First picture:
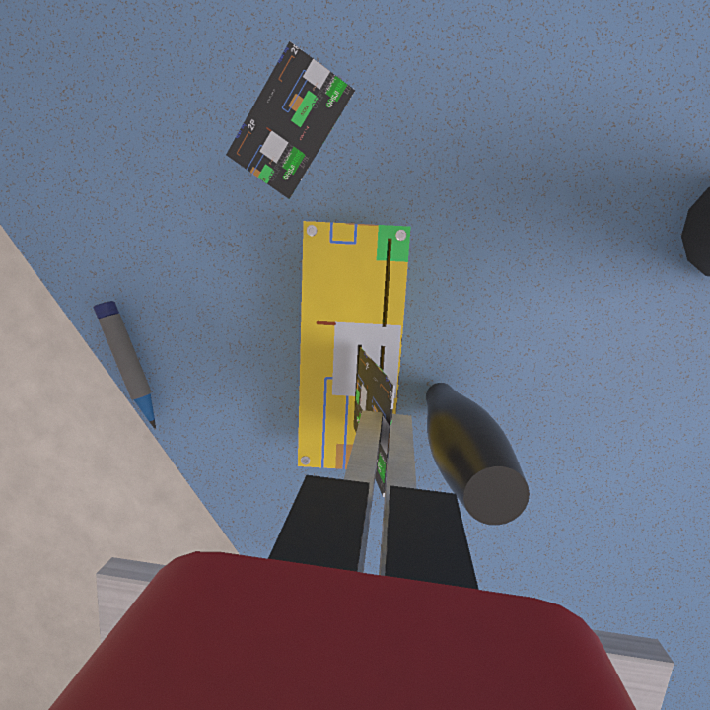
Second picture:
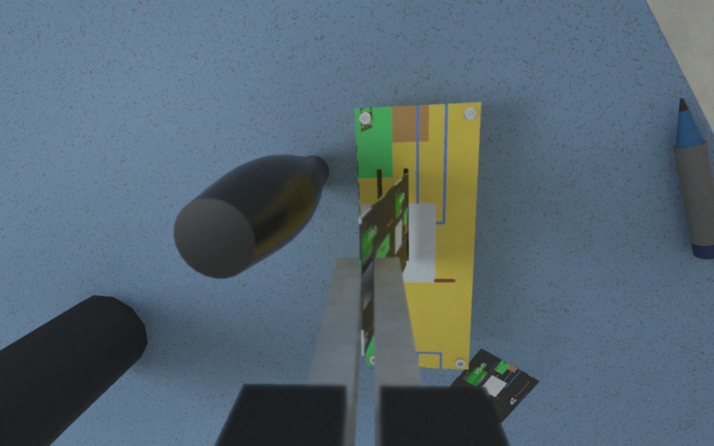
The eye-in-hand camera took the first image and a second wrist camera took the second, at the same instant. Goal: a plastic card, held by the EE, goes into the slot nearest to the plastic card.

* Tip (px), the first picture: (357,388)
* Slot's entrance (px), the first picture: (357,385)
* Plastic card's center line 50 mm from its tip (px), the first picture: (372,414)
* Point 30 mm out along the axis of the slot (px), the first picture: (356,399)
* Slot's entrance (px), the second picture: (406,216)
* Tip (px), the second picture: (406,220)
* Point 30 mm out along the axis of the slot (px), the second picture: (406,232)
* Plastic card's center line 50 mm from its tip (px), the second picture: (385,253)
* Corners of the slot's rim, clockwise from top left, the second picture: (403,168), (408,168), (409,260), (404,260)
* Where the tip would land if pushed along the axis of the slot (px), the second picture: (406,217)
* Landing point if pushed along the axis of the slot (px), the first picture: (357,384)
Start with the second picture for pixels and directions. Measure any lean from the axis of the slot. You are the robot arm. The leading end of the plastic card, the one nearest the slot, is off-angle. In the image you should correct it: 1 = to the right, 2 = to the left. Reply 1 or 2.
2
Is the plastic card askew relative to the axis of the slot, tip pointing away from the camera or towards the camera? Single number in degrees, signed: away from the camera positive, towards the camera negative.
-0.2
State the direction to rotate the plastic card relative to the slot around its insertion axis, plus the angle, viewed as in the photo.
counterclockwise, 1.5°
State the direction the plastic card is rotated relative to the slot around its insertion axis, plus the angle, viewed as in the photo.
clockwise, 1.5°
